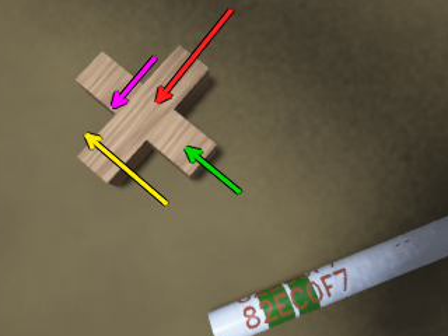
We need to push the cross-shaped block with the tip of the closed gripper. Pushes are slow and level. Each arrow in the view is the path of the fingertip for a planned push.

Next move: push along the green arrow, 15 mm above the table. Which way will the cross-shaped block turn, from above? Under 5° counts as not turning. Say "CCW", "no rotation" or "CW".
no rotation
